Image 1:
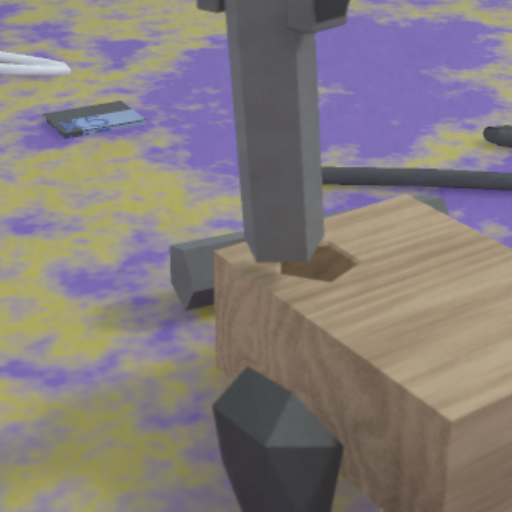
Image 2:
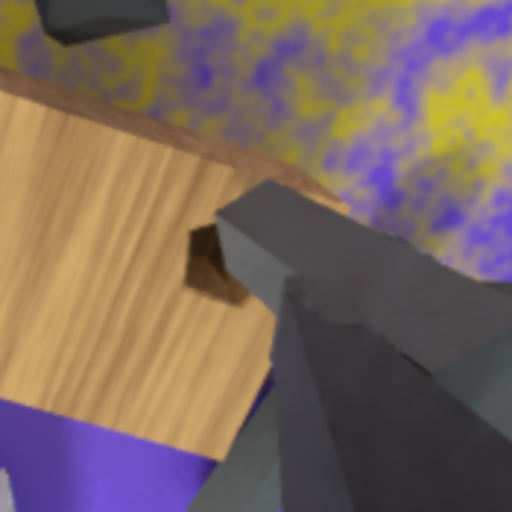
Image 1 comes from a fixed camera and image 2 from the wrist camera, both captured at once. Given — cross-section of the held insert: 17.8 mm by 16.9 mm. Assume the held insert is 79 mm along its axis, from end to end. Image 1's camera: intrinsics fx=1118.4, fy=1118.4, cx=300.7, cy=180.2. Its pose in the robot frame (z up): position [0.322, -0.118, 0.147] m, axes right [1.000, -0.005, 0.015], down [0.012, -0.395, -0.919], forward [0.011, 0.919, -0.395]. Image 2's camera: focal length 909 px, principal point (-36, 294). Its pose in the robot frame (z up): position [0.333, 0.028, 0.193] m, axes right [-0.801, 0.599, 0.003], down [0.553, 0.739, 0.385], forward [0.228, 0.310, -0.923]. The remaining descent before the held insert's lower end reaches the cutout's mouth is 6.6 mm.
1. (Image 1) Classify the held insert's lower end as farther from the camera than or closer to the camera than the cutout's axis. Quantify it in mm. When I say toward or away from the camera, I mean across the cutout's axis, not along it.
closer, 4.9 mm
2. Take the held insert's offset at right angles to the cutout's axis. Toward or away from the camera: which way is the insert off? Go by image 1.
Toward the camera
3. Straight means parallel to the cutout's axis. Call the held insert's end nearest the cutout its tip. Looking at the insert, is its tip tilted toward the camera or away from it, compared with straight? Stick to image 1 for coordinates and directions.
away
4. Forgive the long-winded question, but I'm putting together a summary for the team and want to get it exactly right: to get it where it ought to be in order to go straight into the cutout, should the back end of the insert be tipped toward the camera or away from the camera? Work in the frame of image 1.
Away
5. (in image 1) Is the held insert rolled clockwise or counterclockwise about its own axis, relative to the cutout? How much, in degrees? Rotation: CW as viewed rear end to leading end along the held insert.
counterclockwise, 16 degrees
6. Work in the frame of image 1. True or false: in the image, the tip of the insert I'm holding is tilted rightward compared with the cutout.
True
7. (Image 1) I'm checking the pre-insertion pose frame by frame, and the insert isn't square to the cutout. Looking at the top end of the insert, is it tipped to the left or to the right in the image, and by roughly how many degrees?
To the left, about 4°
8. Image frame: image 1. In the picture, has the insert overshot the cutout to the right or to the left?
It has overshot to the left.
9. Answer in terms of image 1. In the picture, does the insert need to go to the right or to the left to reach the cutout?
It needs to go to the right.
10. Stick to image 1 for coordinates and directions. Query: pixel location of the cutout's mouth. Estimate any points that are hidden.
(315, 260)
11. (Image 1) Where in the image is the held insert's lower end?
(283, 243)
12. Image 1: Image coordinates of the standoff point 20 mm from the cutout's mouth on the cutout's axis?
(317, 179)
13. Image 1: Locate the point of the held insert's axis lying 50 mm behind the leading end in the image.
(269, 28)
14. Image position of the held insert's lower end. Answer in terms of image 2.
(261, 230)
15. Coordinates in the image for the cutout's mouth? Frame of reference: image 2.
(230, 259)
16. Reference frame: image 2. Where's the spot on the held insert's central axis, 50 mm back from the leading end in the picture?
(385, 313)
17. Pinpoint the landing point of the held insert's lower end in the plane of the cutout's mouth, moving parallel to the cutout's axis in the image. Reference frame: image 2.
(251, 218)
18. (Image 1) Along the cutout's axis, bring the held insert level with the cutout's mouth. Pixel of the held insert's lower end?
(283, 270)
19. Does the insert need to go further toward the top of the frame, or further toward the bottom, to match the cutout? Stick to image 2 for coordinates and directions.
Further toward the bottom
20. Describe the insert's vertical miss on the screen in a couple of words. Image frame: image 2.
Too far up
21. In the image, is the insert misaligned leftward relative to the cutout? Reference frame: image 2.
No
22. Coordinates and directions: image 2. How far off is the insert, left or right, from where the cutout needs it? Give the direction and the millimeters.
2.9 mm right
